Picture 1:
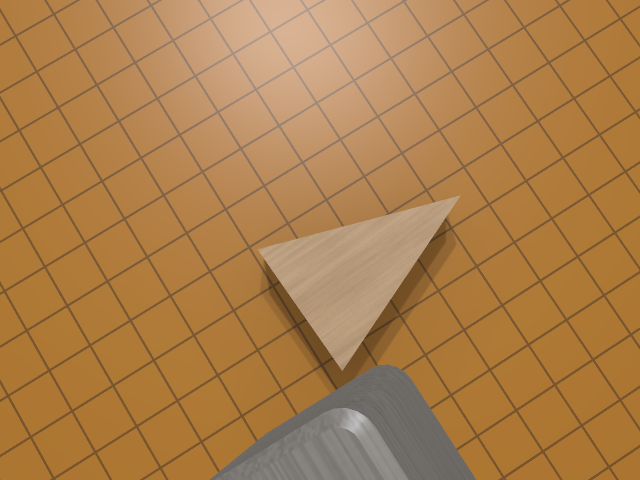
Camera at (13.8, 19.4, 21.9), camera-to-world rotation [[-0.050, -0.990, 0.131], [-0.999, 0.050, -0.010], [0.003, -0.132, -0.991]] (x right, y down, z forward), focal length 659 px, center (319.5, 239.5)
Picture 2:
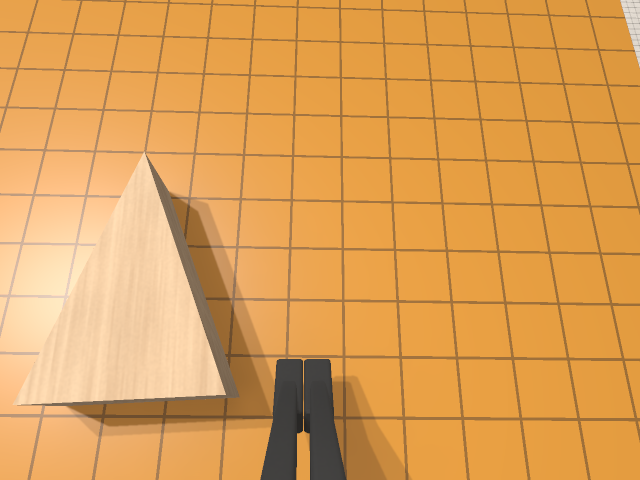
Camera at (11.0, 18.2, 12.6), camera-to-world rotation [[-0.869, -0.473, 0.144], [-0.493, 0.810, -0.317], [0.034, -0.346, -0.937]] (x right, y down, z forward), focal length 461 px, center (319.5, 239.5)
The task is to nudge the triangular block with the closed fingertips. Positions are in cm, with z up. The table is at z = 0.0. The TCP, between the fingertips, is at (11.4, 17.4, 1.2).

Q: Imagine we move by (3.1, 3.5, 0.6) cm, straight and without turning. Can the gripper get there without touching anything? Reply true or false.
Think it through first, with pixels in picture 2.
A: Path of the gripper's tip: (303, 368) to (95, 439)
Height above the table: 1.2 cm to 1.8 cm
After 1.2 cm, a finger hits the triangular block at (231, 396).
Answer: false

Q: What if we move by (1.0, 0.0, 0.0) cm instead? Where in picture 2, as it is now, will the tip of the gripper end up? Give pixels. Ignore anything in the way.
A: (267, 347)
